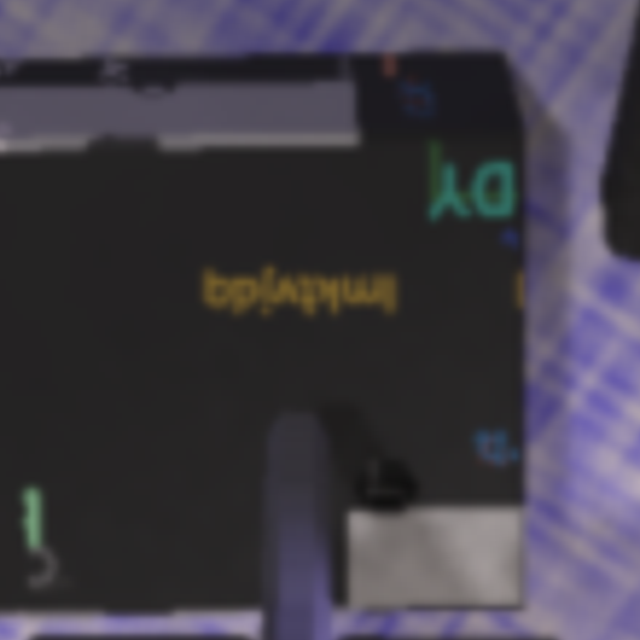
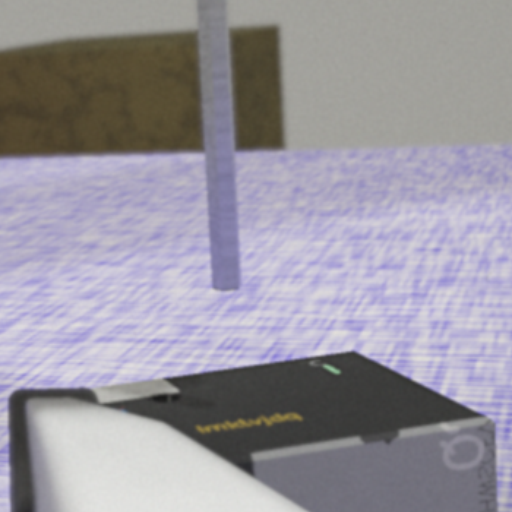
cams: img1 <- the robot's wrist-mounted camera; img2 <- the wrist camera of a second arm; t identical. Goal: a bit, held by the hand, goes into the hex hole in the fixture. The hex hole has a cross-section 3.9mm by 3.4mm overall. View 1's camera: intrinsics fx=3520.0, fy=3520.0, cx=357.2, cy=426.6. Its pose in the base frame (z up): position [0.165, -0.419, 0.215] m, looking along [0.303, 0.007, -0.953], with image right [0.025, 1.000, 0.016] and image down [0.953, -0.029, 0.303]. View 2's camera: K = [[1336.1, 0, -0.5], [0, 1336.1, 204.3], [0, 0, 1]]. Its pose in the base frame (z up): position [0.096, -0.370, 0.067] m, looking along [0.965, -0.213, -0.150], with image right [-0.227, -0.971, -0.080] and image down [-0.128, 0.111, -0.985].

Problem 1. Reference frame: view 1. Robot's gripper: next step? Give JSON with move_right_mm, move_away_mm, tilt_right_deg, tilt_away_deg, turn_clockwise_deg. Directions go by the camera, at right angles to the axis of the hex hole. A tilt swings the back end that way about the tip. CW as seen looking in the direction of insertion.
{"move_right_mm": 4.8, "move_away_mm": 7.5, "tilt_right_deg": 0, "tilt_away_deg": 0, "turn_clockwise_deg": -2}
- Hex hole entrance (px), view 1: [386, 487]
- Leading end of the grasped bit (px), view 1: [297, 435]
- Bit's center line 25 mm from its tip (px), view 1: [295, 598]
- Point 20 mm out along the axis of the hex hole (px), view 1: [395, 609]
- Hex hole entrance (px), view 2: [164, 397]
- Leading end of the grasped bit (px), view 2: [227, 288]
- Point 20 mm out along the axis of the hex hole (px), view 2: [153, 216]
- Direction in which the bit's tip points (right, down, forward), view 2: [0.08, 0.99, 0.15]
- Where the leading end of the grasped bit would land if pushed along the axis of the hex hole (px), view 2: [233, 410]
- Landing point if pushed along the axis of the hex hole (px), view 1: [297, 365]
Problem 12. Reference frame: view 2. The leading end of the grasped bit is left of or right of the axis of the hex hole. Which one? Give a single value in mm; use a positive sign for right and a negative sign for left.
7.2
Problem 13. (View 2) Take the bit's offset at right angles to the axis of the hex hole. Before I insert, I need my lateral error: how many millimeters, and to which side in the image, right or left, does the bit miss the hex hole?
7.2 mm, right
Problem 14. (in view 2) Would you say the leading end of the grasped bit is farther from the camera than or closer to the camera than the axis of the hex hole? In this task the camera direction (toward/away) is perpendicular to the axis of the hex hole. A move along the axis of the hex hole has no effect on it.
Closer
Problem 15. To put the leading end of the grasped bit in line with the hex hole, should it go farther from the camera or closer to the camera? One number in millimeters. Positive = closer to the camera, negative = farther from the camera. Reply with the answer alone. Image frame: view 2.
-5.3
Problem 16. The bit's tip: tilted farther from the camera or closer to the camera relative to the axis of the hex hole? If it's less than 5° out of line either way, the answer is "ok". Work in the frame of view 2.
ok
